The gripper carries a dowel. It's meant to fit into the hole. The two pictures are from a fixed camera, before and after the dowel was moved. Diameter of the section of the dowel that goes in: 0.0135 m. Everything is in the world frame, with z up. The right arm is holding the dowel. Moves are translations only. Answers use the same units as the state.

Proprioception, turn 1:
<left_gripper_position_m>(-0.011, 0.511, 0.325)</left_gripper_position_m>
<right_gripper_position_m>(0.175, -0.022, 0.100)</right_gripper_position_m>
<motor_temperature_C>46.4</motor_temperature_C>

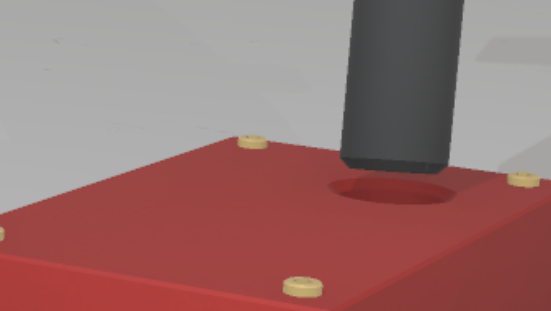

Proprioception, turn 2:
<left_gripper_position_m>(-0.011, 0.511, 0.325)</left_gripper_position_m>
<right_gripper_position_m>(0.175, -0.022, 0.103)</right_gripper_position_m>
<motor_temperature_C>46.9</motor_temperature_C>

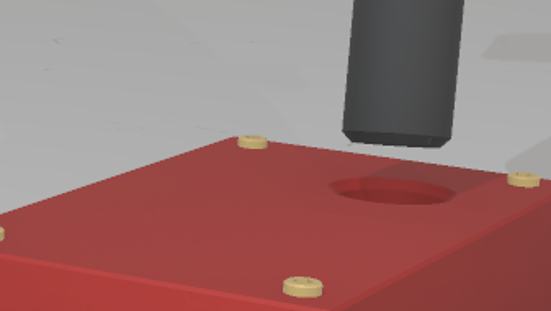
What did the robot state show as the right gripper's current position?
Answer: (0.175, -0.022, 0.103)
